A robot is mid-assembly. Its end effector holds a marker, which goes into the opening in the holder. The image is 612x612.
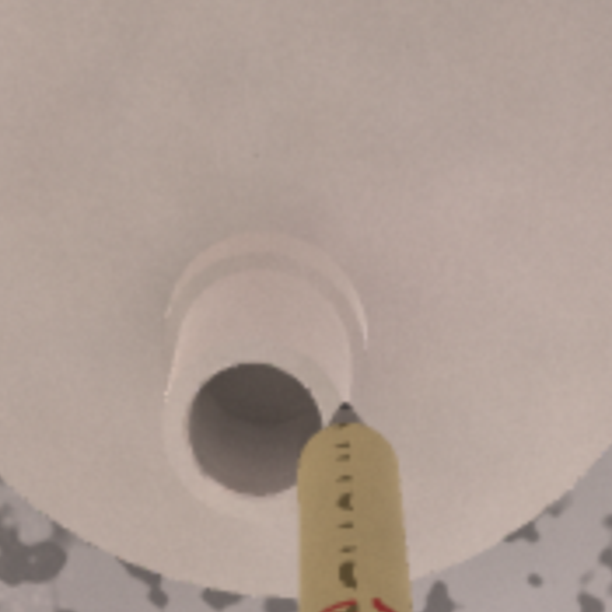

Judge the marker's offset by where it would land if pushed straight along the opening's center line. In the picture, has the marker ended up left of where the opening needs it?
No

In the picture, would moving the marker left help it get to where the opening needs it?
Yes

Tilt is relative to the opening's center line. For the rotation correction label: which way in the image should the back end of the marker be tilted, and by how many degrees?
Left, 2°

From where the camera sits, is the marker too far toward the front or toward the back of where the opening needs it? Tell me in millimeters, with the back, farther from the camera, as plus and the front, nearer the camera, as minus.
-5 mm
